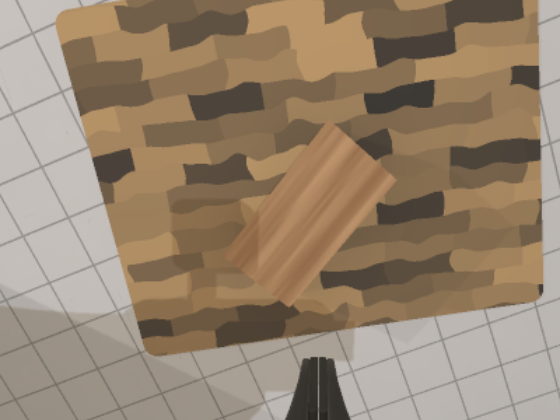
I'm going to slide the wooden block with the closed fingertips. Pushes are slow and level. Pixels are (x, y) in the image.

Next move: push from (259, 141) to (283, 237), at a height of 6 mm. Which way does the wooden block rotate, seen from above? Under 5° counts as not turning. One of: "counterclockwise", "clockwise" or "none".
counterclockwise
